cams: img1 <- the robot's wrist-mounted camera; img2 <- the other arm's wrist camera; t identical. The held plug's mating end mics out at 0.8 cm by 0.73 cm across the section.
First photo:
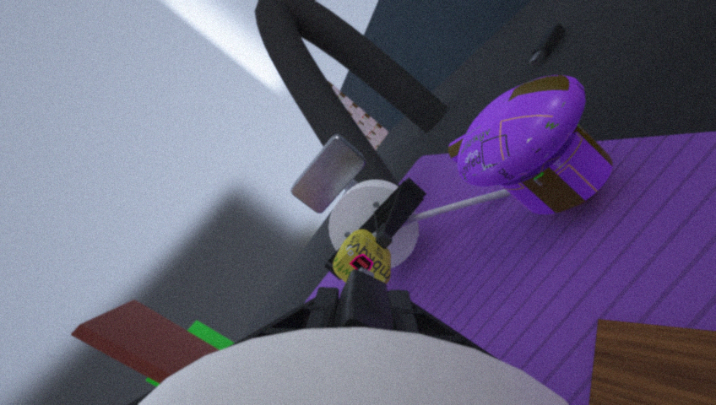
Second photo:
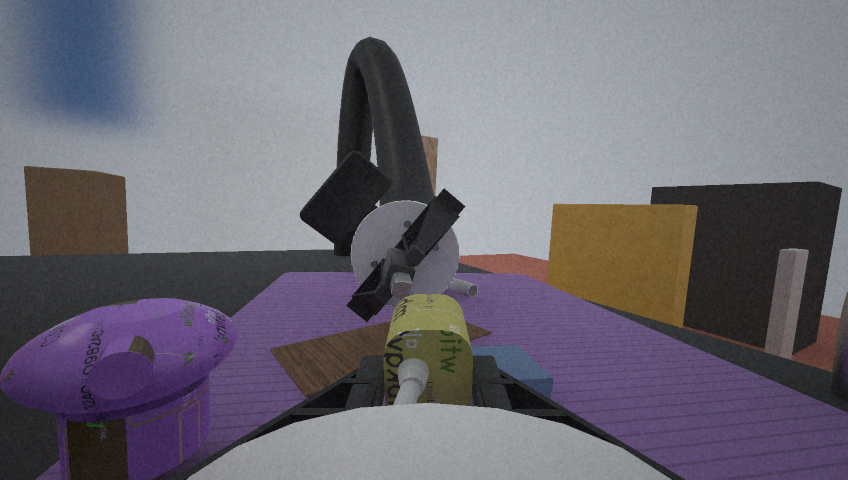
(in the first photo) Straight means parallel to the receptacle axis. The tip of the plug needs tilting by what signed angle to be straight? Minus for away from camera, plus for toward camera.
+8°
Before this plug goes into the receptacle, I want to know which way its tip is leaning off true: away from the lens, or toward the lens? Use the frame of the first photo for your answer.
Away from the lens
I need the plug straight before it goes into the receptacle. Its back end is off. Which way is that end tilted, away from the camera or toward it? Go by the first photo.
Toward the camera.
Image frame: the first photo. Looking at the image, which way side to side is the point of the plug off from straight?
Left
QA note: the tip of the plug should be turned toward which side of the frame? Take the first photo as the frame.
Right
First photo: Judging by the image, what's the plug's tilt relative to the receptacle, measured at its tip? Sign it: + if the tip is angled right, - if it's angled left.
-4°
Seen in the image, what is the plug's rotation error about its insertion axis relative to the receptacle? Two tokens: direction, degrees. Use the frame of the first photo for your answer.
anticlockwise 16
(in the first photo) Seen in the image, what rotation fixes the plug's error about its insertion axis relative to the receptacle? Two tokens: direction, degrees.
clockwise 16
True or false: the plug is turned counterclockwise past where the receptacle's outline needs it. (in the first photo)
True
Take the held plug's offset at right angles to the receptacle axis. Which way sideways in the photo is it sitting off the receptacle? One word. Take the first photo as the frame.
right
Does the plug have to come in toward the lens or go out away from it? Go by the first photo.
out
